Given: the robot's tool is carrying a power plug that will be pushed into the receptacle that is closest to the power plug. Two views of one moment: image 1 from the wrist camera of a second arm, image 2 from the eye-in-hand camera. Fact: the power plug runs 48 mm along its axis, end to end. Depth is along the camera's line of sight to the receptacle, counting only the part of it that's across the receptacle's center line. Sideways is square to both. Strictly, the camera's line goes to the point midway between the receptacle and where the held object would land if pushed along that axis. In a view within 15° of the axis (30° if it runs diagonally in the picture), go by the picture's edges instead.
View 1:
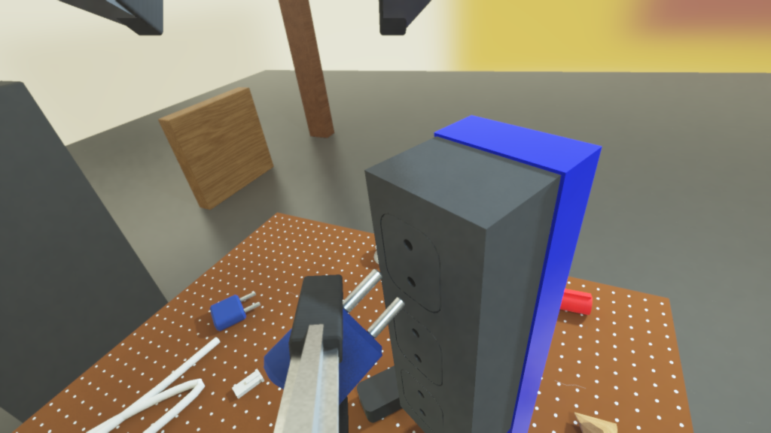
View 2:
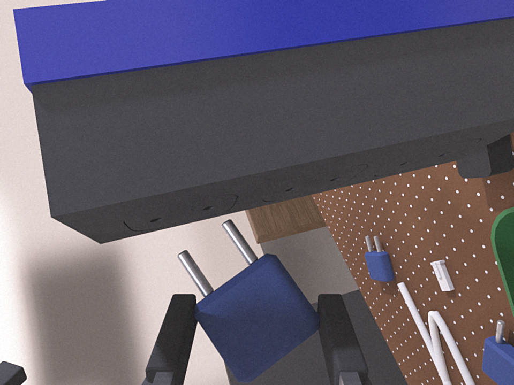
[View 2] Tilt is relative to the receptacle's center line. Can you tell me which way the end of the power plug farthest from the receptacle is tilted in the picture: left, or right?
Right

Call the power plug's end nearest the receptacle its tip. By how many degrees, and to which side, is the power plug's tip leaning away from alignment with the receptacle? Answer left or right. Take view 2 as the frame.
21 degrees, left

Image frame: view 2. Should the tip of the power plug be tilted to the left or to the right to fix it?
The tip should be tilted to the right.

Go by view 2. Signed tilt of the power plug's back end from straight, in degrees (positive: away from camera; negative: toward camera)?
+2°

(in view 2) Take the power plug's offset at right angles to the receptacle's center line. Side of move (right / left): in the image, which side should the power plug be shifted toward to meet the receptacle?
Left
